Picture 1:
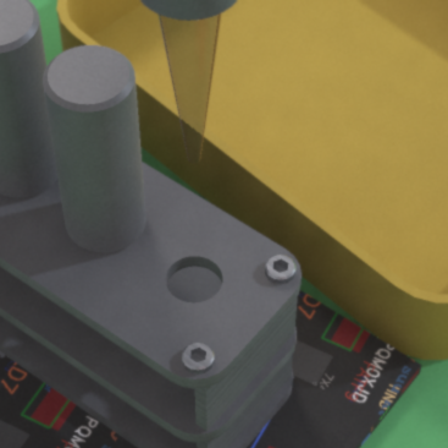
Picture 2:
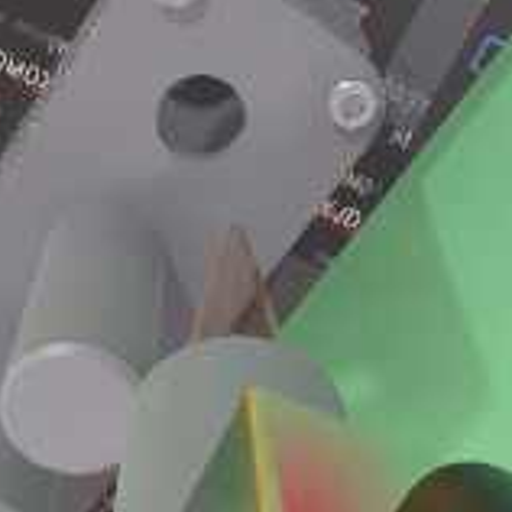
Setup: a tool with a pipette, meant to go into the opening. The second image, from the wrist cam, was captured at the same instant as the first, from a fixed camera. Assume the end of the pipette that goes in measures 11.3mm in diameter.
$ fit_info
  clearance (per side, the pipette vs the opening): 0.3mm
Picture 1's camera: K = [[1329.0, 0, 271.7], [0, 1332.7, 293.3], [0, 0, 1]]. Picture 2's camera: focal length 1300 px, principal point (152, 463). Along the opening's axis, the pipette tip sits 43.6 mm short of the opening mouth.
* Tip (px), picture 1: (194, 158)
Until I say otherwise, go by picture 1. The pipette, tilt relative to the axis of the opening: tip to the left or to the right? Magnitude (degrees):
0°
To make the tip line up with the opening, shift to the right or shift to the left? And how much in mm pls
Left, 1 mm
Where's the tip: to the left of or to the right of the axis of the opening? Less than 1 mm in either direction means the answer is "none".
none
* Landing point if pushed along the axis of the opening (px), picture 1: (198, 297)
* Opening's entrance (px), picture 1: (194, 279)
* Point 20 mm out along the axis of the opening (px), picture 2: (197, 169)
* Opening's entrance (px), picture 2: (200, 119)
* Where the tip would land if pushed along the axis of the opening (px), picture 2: (235, 110)
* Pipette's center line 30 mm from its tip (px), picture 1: (190, 36)
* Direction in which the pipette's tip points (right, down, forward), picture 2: [0.05, -0.53, 0.85]
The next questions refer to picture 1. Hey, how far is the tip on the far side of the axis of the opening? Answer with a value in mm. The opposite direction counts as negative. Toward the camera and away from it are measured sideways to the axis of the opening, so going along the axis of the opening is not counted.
-5
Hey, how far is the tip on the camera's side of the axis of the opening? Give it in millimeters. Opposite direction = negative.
5
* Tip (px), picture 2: (235, 233)
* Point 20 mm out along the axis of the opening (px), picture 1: (192, 219)
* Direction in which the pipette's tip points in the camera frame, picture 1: [-0.03, 0.58, 0.82]
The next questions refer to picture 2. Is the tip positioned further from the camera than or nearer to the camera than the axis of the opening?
Nearer
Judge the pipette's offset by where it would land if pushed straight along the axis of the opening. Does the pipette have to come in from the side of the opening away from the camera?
No
